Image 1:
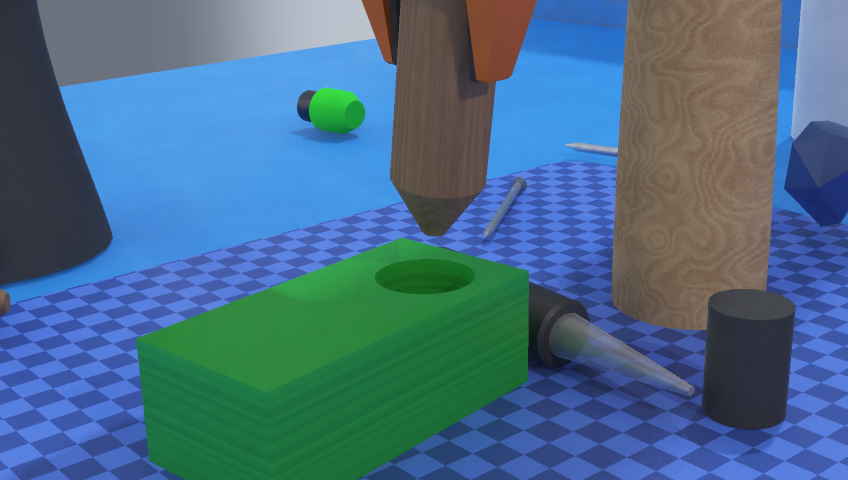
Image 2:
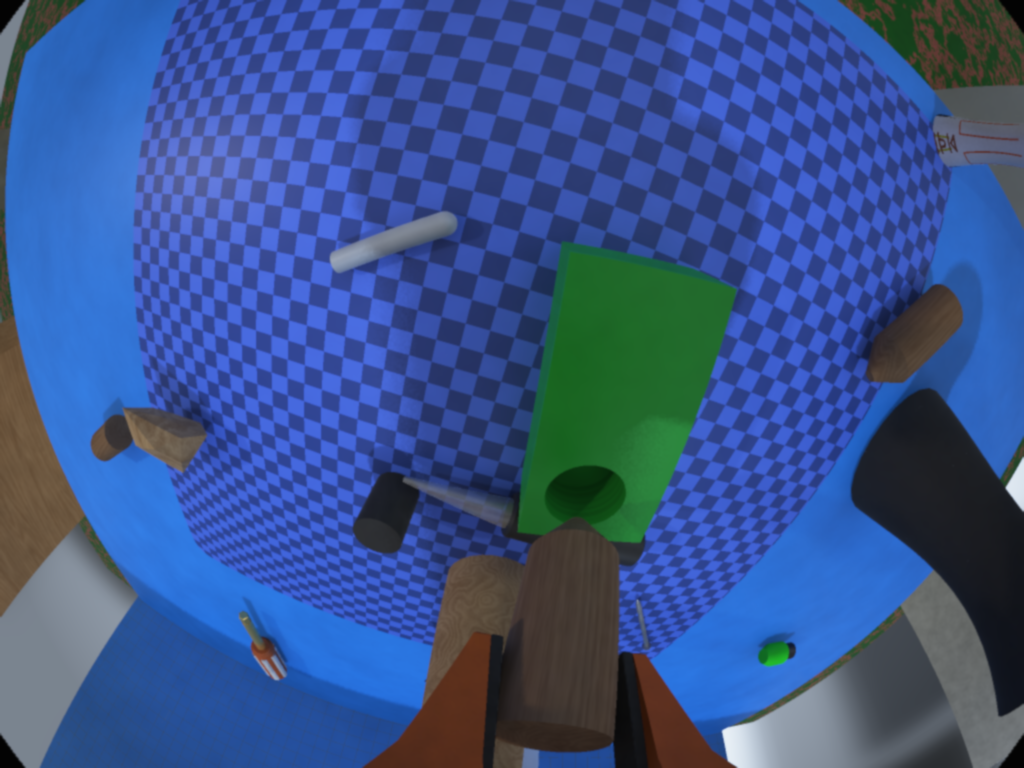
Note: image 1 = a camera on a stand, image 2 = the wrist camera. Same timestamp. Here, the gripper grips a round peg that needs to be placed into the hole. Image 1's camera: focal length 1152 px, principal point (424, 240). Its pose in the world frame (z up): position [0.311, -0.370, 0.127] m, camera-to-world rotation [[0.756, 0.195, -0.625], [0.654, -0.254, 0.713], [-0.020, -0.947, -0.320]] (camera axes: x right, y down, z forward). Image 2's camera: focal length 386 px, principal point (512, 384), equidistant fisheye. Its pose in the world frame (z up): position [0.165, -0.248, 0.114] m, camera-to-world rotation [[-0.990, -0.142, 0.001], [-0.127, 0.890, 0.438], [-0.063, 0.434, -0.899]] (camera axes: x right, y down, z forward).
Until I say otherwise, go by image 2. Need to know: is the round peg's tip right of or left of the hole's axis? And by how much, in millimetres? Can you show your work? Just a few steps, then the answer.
Leading end at (577, 524), hole at (585, 497)
Gap along the axis ≈ 12.1 mm
Pushed straight in, it lands at (574, 494)
Its miss has a component of 11.0 px left
Scale that way ≈ 3.4 px/mm
Offset = 11.0 / 3.4 = 3.2 mm
Answer: left, 3.2 mm
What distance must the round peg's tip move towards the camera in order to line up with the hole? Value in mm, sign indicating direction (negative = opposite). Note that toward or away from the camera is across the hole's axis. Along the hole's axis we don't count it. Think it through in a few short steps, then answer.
Image 2: leading end at (577, 524), hole at (585, 497)
Image 1: leading end at (433, 231), hole at (424, 275)
Let g be the gap along the axis, d the offset away from image 2's camera, and s the offset to the right in image 2
s ≈ -3.2 mm
In image 2 it looks 6.9 mm out along the axis: 0.68 g + 0.73 d + 0.01 s = 6.9
In image 1 it looks 10.3 mm out along the axis: 0.94 g + 0.32 d + 0.14 s = 10.3
Solving: g = 12.0 mm, d = -1.7 mm
Answer: -1.7
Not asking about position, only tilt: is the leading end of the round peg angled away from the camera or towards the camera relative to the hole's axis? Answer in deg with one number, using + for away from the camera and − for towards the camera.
4
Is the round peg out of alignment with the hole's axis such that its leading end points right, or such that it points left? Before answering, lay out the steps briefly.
Leading end at (577, 524)
50 mm back along its center line: (553, 701)
If it were straight, that would be at (589, 705)
The difference has a component of 34.2 px left
At about 5.48 px/mm, that's 34.2 / 5.48 = 6.2 mm
Its rear end leans asin(6.2 / 50) = 7° that way, so its leading end points right
Answer: right
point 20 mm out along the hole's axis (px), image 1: (423, 196)
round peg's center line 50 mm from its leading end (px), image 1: (450, 23)
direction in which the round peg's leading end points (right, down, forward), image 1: [-0.07, 0.90, 0.42]
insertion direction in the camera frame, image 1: [0.02, 0.95, 0.32]
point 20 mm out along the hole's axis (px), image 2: (591, 549)
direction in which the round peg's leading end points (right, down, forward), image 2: [0.20, -0.39, 0.90]
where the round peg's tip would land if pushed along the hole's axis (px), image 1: (434, 280)
